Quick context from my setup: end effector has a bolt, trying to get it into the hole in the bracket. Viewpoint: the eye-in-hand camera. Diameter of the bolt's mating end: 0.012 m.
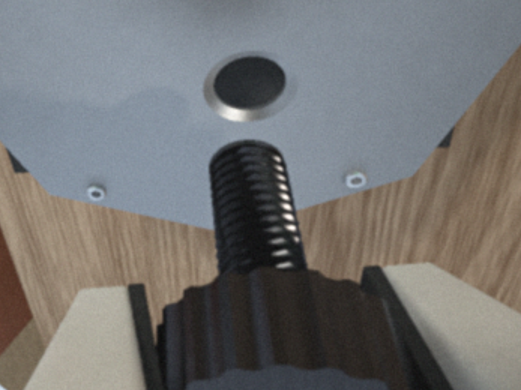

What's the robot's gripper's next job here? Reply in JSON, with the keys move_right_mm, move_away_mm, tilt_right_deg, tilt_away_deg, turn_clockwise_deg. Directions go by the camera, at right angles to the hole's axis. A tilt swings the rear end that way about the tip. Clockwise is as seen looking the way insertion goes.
{"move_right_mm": 2.7, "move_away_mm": 4.4, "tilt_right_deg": 0, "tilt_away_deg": 0, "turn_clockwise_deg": 0}
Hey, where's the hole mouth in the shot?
(250, 87)
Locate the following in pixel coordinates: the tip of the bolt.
(246, 164)
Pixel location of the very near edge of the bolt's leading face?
(241, 138)
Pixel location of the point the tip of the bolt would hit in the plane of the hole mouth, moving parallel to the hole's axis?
(232, 71)
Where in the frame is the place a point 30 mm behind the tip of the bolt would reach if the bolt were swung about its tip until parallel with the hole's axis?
(271, 334)
